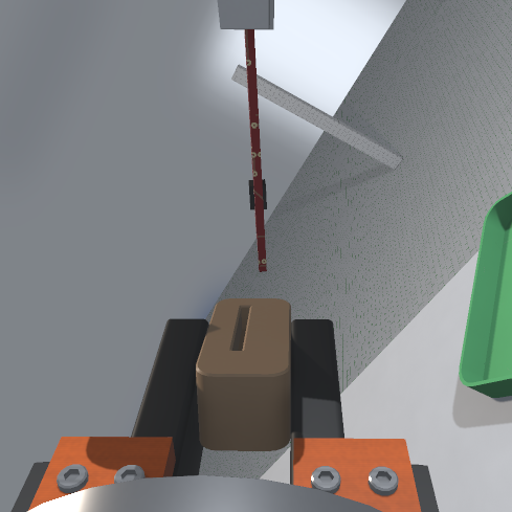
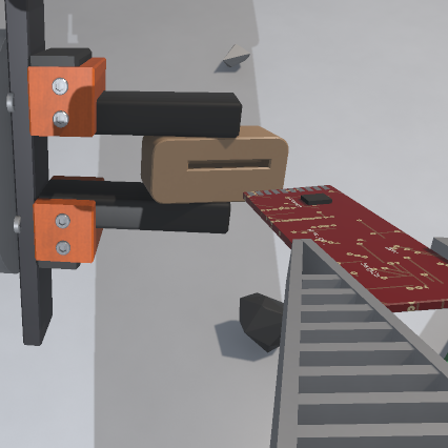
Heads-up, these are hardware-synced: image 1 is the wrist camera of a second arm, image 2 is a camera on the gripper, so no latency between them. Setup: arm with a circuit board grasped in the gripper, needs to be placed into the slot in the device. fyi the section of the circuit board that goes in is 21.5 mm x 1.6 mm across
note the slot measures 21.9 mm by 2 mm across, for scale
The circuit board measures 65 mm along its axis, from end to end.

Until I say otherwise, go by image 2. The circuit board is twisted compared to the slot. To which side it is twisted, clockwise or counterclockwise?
Counterclockwise

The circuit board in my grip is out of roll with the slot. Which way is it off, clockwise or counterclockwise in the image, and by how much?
Counterclockwise, by 5°.

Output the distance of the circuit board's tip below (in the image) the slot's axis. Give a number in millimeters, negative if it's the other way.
+4

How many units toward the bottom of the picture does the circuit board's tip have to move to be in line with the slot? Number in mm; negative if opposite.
-4

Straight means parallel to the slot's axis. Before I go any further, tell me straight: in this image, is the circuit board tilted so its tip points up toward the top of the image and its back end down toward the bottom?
No

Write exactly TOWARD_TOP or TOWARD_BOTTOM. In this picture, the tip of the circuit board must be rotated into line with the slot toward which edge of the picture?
TOWARD_TOP

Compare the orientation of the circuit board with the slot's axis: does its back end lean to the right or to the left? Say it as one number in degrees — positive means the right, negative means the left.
-4

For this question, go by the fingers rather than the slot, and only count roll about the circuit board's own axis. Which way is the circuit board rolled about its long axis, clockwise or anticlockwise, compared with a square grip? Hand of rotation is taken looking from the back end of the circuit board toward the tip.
anticlockwise
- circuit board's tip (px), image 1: (261, 252)
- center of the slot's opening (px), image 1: (241, 325)
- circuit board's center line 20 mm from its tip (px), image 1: (256, 163)
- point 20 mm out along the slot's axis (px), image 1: (239, 234)
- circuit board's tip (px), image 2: (285, 191)
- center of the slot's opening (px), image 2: (229, 164)
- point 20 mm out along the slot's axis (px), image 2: (255, 186)
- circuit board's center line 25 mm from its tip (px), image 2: (324, 222)
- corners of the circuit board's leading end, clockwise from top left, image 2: (242, 192), (329, 184), (329, 190), (242, 198)
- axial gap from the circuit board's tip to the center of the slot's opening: 13 mm
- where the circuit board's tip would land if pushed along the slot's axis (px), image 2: (267, 177)
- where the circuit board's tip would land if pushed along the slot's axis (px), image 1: (261, 305)
